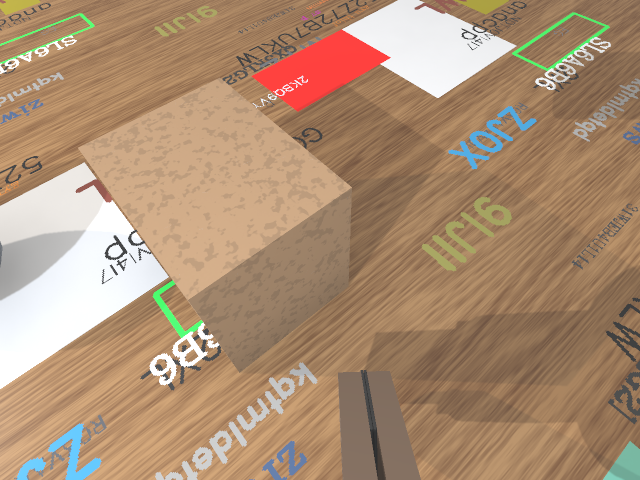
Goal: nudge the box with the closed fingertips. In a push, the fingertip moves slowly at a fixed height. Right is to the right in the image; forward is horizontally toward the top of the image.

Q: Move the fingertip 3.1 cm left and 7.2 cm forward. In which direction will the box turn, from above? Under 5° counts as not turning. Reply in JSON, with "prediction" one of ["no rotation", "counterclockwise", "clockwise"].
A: {"prediction": "counterclockwise"}
